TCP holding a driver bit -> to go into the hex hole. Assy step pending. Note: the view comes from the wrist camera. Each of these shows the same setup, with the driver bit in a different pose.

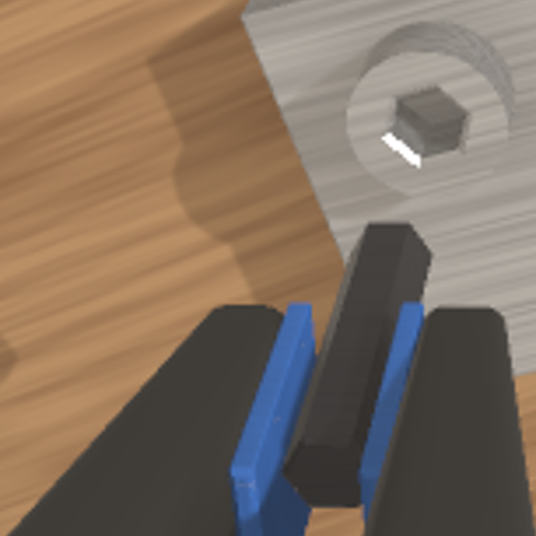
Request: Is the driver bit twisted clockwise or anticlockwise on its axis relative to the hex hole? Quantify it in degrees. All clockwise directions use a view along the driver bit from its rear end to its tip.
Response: Clockwise, 16°
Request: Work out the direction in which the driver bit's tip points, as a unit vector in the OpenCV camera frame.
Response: [0.02, -0.47, 0.88]

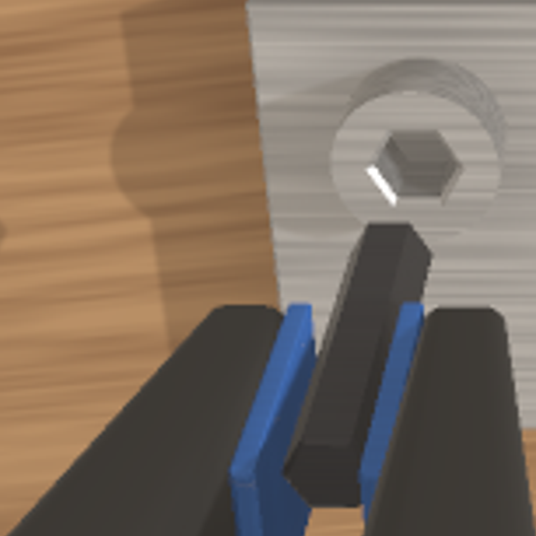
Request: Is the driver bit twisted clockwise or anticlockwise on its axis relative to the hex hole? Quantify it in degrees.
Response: 0°
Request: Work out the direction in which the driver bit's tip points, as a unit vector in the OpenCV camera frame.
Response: [0.02, -0.47, 0.88]

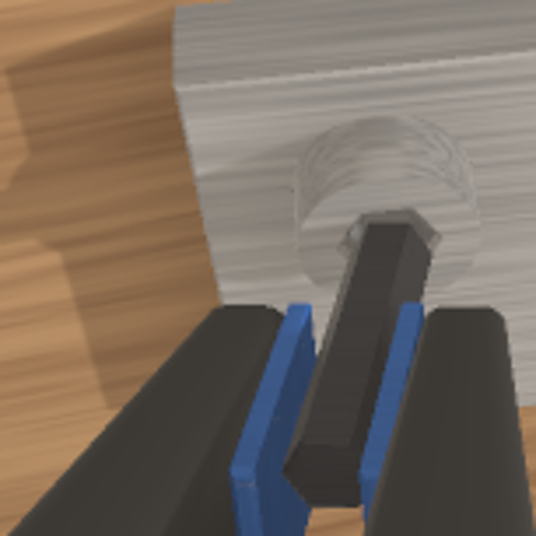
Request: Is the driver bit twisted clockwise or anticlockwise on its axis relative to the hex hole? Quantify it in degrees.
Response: 0°
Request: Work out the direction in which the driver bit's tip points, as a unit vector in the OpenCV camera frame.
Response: [0.02, -0.47, 0.88]
